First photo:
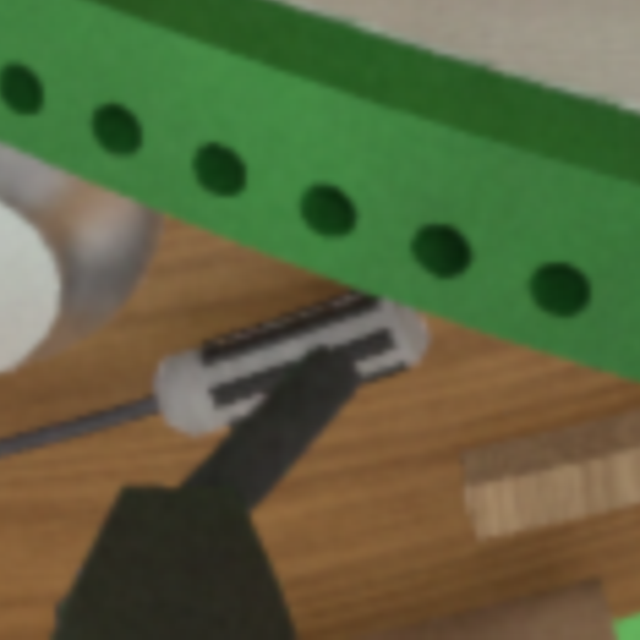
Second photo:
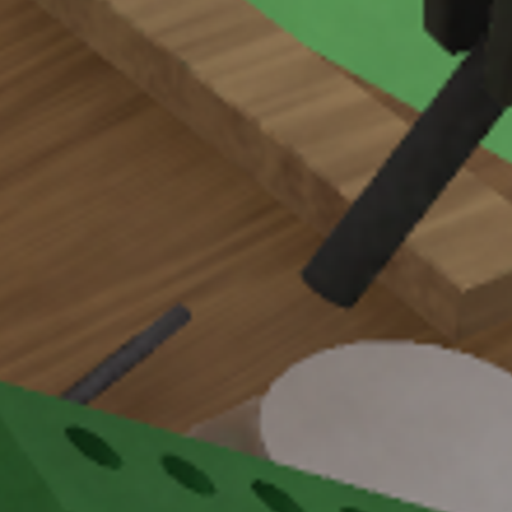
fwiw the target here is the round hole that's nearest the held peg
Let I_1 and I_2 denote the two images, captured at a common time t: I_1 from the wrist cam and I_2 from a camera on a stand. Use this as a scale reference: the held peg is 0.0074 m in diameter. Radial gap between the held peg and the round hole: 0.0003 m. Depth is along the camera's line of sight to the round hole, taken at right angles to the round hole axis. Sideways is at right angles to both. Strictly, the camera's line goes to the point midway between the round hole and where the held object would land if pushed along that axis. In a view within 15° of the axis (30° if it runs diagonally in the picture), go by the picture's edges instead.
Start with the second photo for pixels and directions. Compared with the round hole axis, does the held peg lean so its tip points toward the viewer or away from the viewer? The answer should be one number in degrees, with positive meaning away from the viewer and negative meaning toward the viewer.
0.0
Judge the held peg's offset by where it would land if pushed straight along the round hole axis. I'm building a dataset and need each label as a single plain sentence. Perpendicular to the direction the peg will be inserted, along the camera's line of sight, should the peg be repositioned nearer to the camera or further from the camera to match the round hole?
It should be repositioned nearer to the camera.
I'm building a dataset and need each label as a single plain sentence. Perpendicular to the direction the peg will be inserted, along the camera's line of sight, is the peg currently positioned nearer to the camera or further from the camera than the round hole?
It is positioned further from the camera.
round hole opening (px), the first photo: [441, 250]
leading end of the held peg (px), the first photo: [329, 373]
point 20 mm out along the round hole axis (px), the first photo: [376, 328]
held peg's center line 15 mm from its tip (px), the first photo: [267, 442]
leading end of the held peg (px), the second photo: [326, 289]
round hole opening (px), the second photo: [187, 474]
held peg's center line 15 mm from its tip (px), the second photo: [402, 191]
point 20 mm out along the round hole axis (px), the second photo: [283, 350]
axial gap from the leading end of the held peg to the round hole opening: 28 mm
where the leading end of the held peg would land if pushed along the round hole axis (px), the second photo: [189, 467]
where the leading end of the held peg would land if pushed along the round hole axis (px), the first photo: [427, 259]
